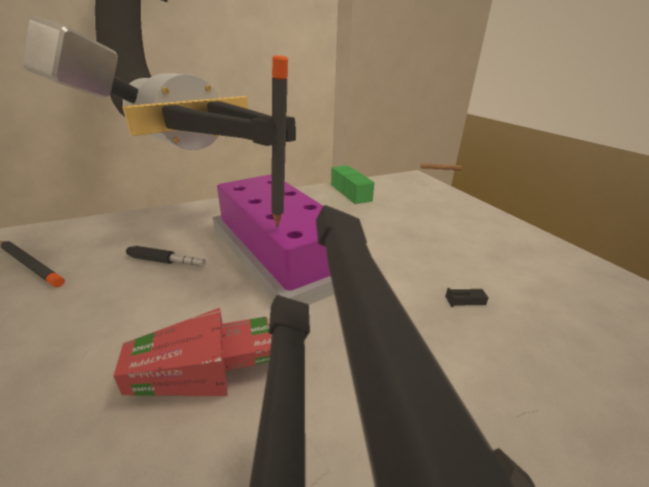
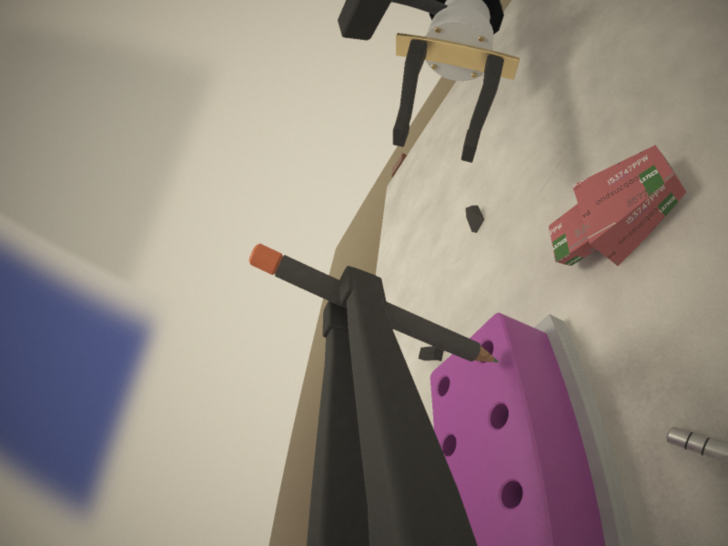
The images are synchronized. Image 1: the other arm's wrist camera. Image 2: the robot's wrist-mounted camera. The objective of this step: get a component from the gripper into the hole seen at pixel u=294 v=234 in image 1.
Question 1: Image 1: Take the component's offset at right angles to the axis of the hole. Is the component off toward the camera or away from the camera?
away from the camera

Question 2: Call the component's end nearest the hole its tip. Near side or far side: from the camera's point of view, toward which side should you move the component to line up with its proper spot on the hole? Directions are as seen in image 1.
Near side

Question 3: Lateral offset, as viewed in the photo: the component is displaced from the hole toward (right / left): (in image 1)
Left

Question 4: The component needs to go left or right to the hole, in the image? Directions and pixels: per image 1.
Right

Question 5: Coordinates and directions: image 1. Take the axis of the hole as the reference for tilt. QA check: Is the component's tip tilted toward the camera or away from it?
The tip is tilted 5° away from the camera.

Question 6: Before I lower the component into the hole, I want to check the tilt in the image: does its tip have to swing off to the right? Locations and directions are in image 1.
Yes
